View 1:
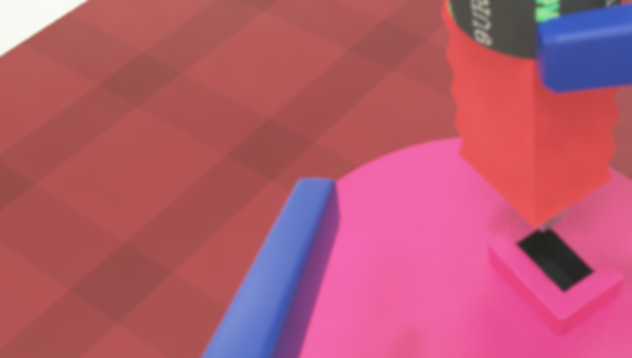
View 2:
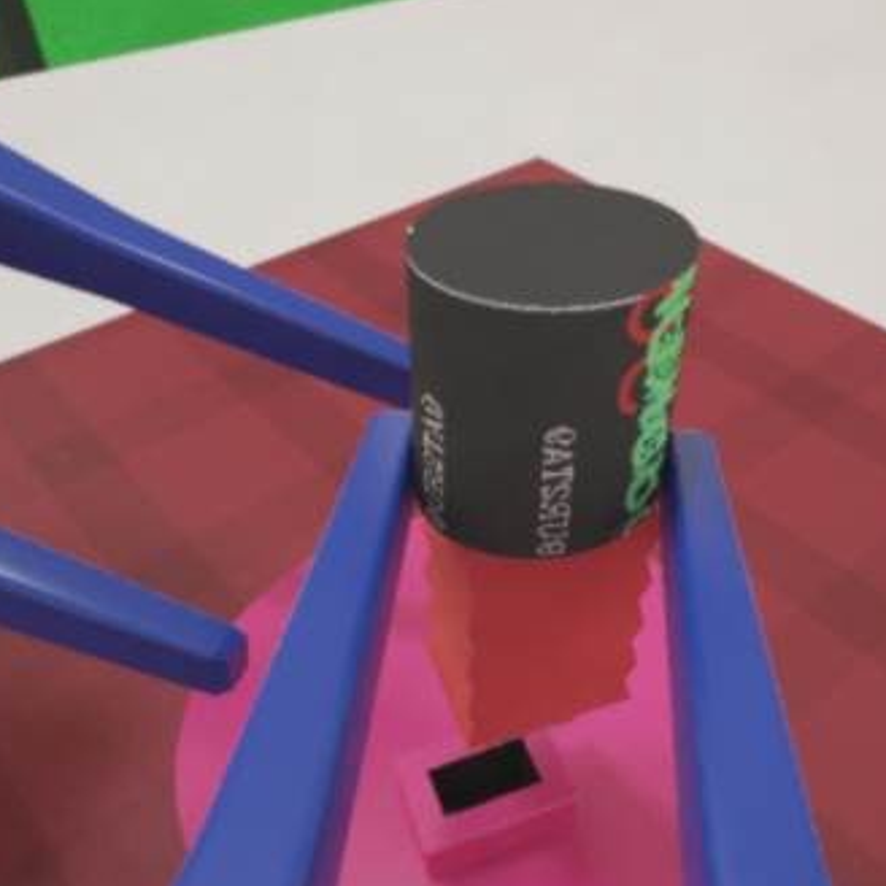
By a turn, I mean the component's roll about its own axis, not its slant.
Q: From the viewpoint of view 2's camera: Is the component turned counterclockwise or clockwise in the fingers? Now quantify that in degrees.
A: Counterclockwise, 25°
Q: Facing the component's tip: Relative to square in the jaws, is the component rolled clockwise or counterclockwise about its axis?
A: Clockwise
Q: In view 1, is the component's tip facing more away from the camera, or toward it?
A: Away
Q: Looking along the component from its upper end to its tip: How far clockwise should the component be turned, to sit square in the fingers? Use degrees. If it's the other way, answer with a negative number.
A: 25
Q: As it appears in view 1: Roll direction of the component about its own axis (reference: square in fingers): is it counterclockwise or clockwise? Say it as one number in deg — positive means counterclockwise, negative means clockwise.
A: 25
